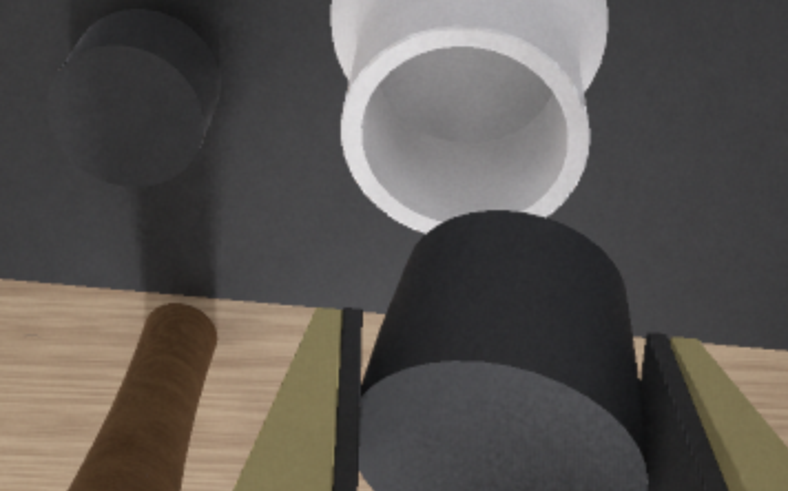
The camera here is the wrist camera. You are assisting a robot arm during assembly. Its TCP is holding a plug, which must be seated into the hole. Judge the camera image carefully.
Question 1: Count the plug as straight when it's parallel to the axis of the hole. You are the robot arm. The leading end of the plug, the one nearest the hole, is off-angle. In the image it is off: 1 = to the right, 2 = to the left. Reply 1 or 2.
1
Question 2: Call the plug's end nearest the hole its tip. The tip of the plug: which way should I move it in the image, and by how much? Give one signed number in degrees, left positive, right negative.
6°
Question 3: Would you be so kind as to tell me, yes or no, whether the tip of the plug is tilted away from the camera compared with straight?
No
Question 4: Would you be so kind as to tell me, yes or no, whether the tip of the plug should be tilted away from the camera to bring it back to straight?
Yes
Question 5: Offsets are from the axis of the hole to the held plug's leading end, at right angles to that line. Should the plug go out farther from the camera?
No
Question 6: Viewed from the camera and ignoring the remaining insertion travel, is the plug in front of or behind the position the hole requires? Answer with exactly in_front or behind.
behind
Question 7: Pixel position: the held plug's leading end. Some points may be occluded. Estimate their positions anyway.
[514, 291]
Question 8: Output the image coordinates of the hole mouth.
[463, 138]
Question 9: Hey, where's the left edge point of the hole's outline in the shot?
[361, 135]
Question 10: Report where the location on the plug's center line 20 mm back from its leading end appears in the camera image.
[497, 425]
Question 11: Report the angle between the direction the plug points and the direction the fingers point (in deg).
20°
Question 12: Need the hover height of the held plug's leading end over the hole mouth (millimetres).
35.7 mm
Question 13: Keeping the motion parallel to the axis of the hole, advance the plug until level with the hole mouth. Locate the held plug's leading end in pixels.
[509, 144]
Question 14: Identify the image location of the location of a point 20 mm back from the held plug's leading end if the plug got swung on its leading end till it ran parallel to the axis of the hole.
[518, 405]
